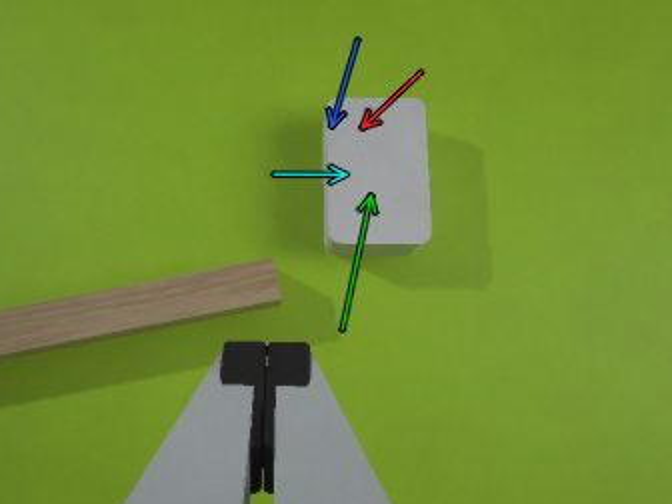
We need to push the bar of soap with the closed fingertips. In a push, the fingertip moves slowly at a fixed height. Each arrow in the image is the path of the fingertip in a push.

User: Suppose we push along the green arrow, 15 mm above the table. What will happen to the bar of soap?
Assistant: It slides along with almost no turn.
